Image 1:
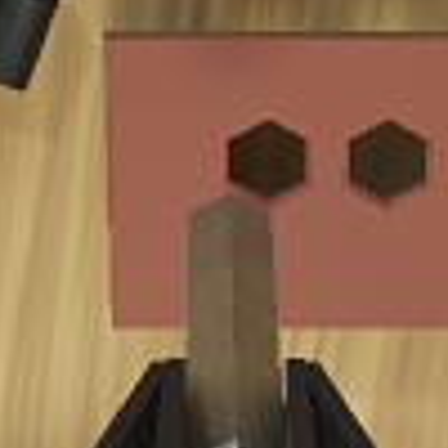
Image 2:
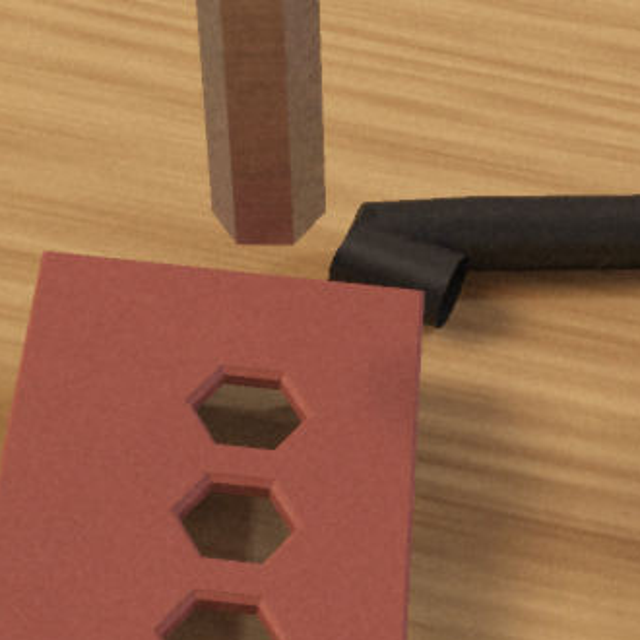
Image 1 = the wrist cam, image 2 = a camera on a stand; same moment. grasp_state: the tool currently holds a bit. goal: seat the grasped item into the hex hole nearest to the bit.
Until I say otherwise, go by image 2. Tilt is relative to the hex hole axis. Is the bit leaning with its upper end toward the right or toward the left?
Its upper end is leaning toward the left.

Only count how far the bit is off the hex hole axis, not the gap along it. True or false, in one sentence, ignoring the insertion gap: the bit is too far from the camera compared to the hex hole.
True, it is too far from the camera.

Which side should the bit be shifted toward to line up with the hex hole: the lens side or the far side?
the lens side

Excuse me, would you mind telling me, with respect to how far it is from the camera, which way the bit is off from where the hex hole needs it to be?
Too far from the camera
